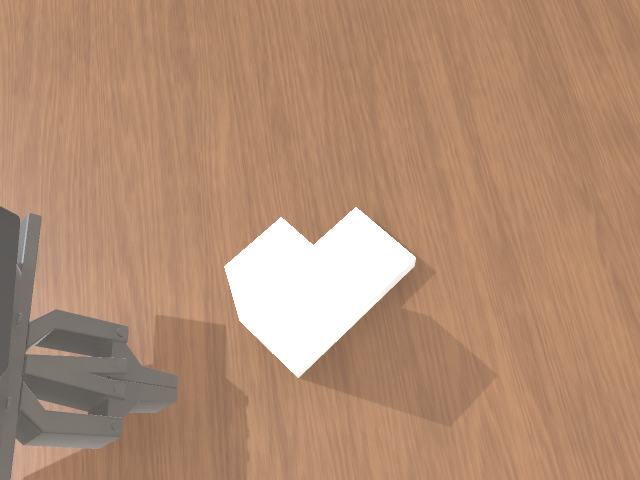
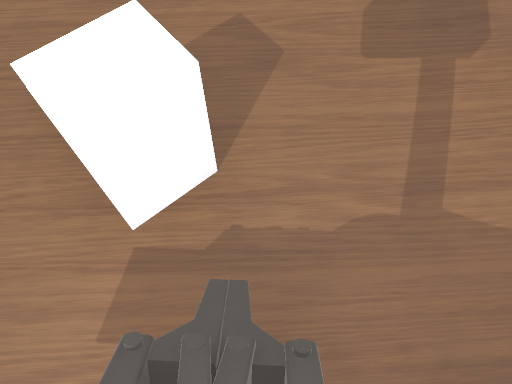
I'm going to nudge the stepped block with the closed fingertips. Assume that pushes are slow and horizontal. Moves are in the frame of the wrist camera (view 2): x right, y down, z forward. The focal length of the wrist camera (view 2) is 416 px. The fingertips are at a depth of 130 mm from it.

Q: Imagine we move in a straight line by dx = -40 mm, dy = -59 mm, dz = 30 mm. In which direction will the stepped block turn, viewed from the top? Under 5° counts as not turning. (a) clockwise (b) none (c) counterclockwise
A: b

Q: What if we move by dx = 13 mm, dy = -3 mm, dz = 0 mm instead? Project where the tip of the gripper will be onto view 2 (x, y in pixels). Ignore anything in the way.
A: [271, 296]

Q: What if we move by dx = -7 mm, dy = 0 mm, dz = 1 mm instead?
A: [208, 305]

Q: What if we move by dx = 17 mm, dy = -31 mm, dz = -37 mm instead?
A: [294, 213]
